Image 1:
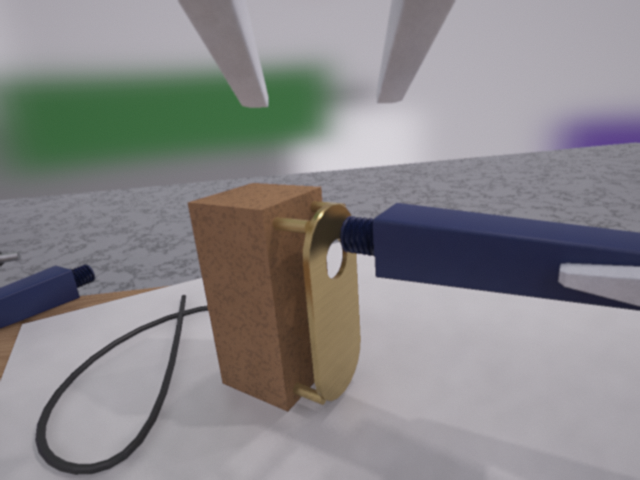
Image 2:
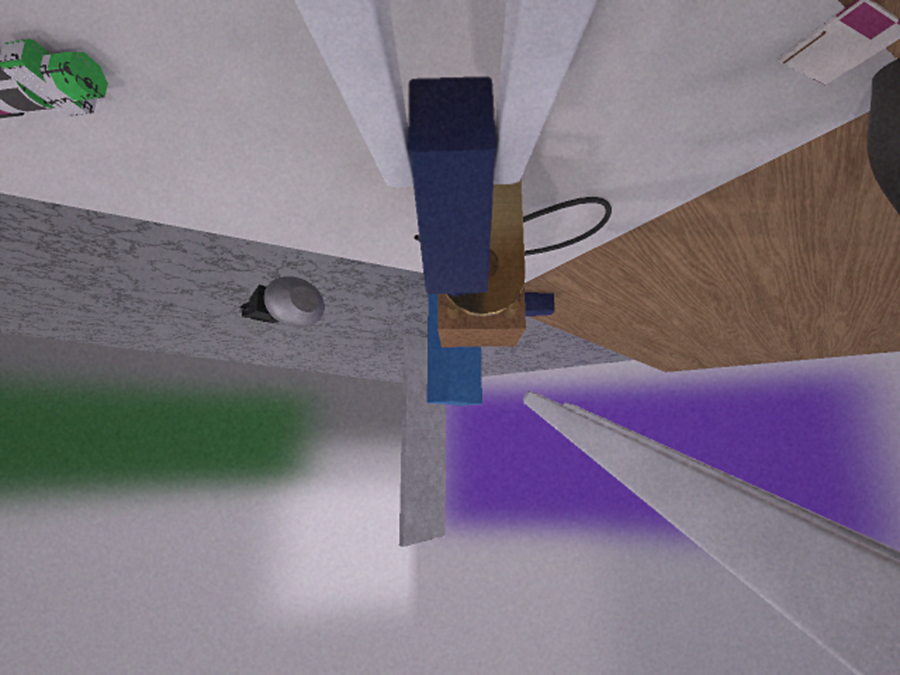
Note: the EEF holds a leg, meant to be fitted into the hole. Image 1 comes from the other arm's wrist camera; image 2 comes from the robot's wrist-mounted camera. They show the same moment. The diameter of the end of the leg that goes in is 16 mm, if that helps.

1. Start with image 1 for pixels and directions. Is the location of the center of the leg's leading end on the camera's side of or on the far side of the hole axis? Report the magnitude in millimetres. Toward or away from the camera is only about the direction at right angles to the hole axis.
far side, 6.3 mm
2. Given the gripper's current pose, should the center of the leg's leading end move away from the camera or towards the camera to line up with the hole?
towards
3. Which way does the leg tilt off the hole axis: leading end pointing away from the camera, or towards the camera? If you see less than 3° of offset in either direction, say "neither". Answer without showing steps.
neither
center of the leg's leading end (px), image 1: (348,234)
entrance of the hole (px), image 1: (337,259)
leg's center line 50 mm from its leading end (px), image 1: (472,249)
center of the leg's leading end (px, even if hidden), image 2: (456,279)
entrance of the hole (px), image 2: (479,263)
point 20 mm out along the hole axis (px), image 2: (481,243)
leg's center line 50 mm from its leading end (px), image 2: (454,224)
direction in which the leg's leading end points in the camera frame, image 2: [0.01, 0.23, 0.97]
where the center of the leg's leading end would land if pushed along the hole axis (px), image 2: (456,279)
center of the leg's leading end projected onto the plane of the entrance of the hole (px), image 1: (348,234)
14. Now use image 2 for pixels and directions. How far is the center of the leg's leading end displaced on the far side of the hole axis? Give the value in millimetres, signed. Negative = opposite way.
-8.0
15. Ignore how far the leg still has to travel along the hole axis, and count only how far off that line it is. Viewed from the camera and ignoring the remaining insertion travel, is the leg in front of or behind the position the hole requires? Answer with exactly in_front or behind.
in_front
